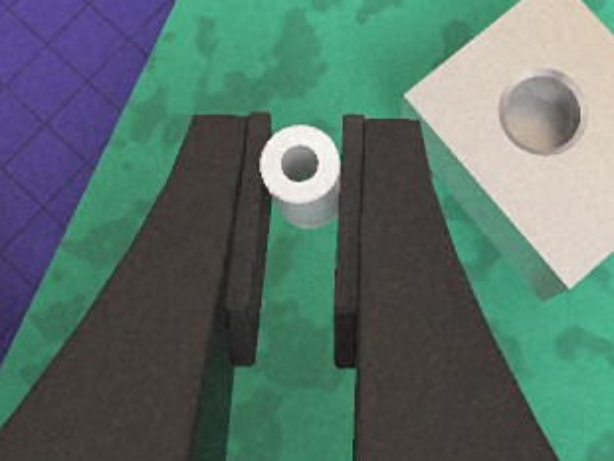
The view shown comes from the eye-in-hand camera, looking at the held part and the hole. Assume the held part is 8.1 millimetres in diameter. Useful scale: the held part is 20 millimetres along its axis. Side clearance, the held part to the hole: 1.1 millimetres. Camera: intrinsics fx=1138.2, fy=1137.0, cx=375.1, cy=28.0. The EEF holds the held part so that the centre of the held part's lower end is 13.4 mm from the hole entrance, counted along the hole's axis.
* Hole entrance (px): (543, 111)
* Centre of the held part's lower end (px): (309, 194)
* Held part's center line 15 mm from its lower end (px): (302, 172)
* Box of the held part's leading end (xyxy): [275, 161, 343, 228]
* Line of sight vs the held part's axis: 9 degrees
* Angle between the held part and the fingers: 60 degrees
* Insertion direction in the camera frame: [0.00, 0.30, 0.96]
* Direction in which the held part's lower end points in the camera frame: [0.00, 0.30, 0.96]
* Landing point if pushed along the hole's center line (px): (314, 210)
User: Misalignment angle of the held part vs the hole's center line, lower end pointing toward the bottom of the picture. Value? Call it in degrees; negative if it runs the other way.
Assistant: 0
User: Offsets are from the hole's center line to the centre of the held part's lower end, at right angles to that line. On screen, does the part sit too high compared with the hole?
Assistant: No
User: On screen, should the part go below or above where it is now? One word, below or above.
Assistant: above
